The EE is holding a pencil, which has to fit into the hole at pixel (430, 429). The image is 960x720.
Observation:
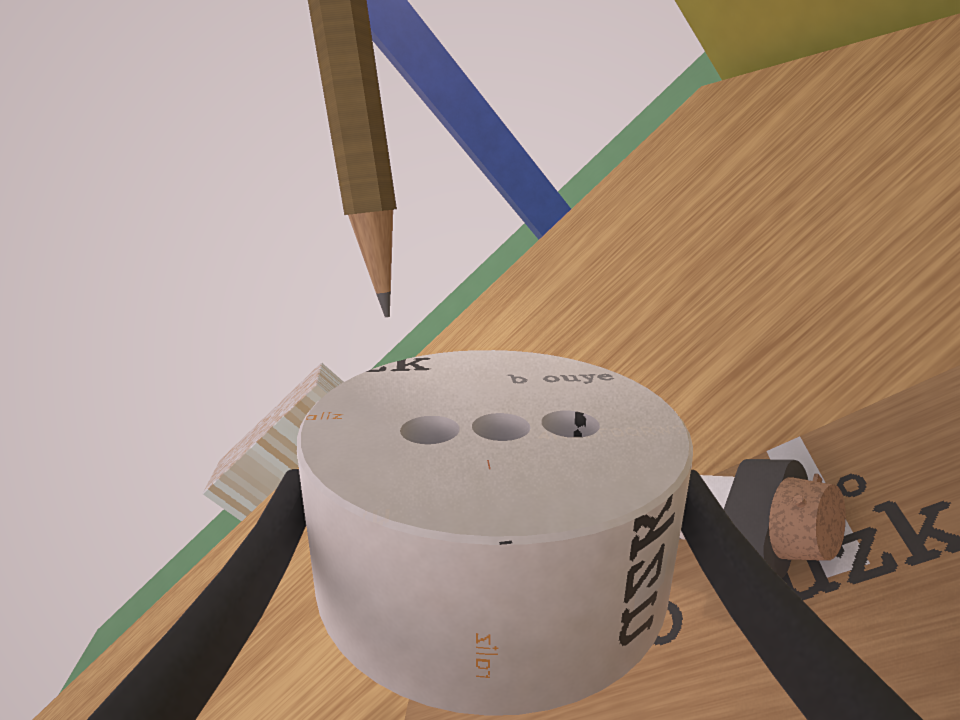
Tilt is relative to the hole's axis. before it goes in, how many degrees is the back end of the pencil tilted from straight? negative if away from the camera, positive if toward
-6°

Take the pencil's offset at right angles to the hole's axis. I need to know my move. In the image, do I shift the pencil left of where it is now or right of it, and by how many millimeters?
Right of it, 7 mm

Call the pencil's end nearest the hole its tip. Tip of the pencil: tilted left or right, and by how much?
Right by 6°

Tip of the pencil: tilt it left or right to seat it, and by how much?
Left by 6°

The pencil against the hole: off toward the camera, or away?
away
